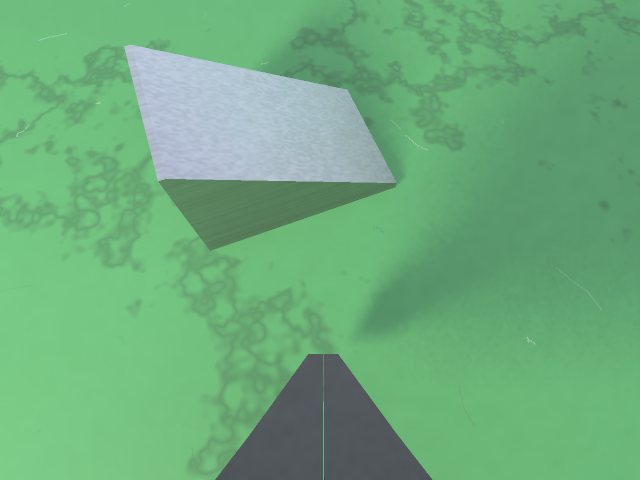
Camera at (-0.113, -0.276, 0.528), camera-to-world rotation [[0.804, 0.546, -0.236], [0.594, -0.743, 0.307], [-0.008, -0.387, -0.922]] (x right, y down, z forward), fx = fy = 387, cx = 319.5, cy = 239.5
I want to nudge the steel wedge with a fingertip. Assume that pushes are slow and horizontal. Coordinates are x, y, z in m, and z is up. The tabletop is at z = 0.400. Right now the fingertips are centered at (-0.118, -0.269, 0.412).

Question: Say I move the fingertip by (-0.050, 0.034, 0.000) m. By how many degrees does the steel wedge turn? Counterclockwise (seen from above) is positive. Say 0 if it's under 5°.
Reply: 0

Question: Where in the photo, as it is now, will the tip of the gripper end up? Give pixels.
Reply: (263, 193)

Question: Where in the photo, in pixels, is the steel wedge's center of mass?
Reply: (251, 149)

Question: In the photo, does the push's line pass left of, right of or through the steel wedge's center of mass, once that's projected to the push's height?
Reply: Through it
